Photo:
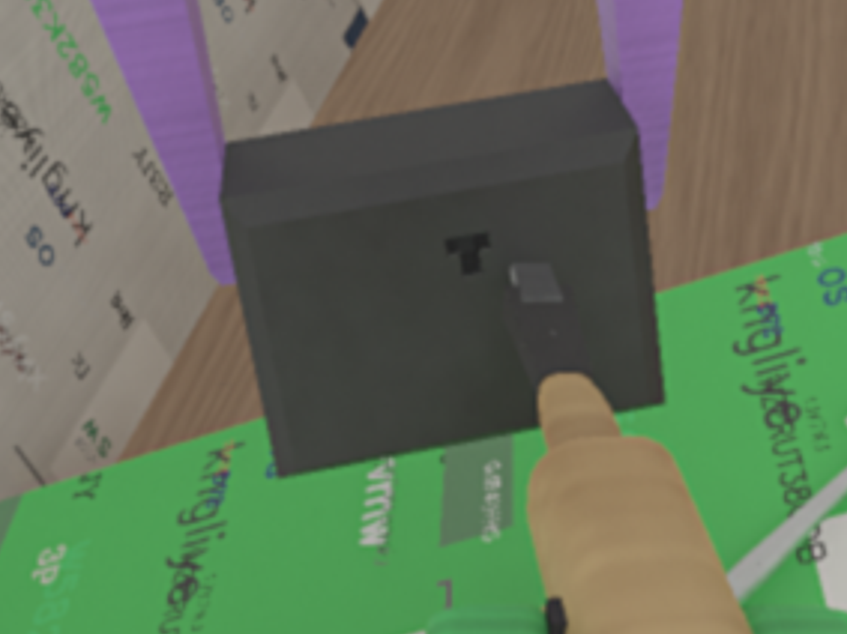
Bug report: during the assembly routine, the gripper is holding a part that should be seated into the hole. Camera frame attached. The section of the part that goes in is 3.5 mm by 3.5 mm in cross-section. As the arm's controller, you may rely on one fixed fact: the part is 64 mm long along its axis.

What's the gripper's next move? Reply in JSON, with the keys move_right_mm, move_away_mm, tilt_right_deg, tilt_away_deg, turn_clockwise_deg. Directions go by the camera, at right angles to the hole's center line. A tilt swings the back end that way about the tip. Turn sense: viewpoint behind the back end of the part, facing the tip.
{"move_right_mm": -4.6, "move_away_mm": -3.8, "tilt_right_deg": 0, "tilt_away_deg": 3, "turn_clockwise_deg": -9}
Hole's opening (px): (469, 255)
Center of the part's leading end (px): (529, 279)
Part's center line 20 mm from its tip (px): (566, 389)
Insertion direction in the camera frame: [-0.14, -0.31, 0.94]
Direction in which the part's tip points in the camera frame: [-0.13, -0.27, 0.95]
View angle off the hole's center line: 27.7 degrees

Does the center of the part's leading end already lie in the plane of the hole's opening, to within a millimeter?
Yes
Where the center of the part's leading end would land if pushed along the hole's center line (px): (527, 276)
